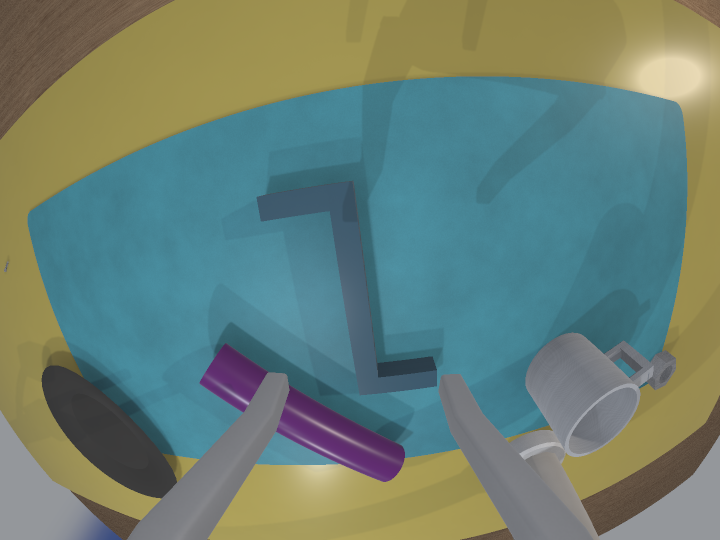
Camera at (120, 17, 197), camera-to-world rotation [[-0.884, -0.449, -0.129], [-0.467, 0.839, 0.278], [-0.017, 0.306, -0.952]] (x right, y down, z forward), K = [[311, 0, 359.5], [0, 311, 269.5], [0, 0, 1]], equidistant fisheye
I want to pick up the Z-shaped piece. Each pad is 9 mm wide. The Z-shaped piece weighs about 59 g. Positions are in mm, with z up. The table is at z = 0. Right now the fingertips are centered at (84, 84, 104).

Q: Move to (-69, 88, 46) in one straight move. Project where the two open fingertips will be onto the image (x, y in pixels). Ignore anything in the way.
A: (510, 408) and (572, 397)

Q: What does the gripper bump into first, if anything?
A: The mug

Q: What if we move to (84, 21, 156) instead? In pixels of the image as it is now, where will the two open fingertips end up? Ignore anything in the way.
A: (366, 316) and (647, 304)

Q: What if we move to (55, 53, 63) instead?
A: (388, 308) and (501, 306)

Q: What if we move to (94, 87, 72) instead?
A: (281, 338) and (404, 340)

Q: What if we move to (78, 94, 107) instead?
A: (291, 411) and (437, 412)
